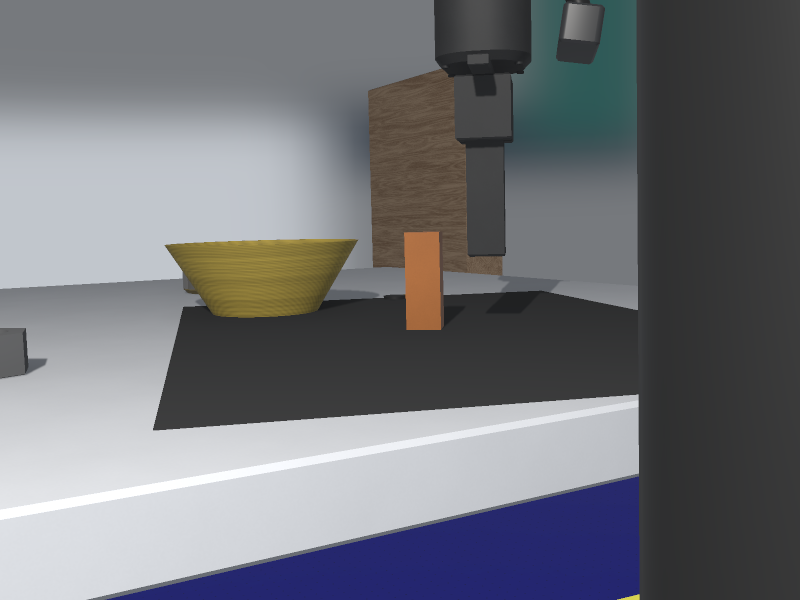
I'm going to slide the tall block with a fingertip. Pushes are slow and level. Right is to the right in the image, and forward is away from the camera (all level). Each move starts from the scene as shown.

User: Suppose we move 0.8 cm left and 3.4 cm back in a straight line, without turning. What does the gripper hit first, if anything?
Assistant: Nothing

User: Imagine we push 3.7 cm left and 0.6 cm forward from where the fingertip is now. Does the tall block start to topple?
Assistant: Yes

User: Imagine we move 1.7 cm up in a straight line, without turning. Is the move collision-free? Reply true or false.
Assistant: true

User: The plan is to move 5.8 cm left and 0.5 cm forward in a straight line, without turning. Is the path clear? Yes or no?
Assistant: No
